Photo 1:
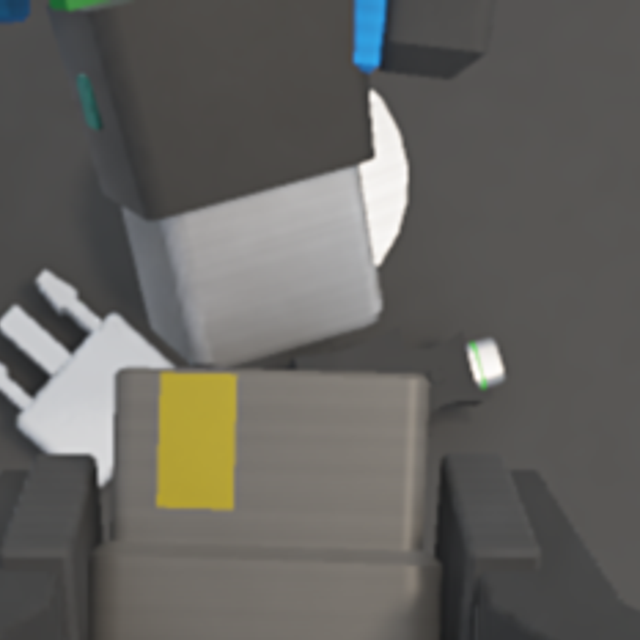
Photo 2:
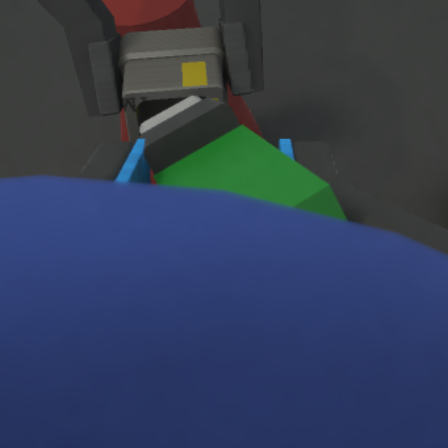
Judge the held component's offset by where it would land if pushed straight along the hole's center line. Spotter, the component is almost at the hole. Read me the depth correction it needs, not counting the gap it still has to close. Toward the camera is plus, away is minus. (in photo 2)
-1.1 mm

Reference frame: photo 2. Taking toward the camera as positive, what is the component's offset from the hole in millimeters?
1.1 mm

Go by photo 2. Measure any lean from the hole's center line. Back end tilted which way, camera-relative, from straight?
Toward the camera.

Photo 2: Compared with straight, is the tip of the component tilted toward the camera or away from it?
The tip is tilted 28° away from the camera.

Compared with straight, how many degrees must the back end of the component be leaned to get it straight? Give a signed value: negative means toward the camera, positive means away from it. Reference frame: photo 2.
+28°

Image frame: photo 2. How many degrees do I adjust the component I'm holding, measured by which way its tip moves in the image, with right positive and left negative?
10°

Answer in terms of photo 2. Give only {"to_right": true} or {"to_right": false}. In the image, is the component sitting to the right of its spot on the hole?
{"to_right": true}

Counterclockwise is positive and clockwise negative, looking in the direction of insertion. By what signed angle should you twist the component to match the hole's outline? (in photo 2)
-20°

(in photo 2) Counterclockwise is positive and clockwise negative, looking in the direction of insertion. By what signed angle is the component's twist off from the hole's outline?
+20°

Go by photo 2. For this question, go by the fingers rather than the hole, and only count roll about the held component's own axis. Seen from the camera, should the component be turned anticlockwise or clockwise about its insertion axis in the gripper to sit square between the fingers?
Clockwise

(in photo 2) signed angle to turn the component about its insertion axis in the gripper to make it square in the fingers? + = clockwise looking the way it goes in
+27°
